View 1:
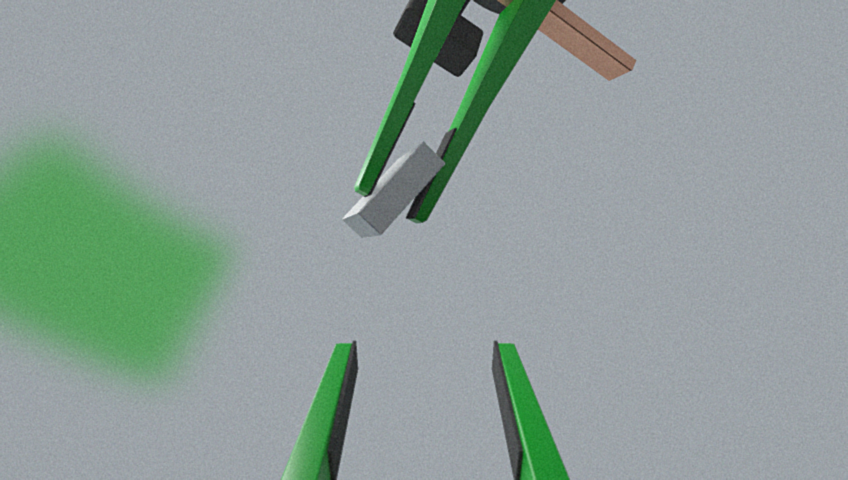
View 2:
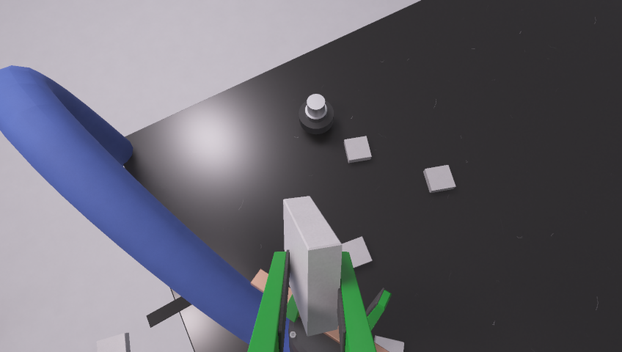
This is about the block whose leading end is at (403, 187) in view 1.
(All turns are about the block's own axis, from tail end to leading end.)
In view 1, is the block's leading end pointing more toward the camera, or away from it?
toward

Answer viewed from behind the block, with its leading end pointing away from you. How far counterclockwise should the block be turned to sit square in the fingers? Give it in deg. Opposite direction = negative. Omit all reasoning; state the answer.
-16.6

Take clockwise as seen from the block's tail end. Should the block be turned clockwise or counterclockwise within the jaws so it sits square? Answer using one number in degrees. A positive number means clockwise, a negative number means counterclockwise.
+16.6

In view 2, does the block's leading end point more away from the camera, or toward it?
away

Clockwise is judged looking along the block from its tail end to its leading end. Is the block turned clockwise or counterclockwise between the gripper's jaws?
counterclockwise

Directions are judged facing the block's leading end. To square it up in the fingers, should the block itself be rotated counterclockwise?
yes
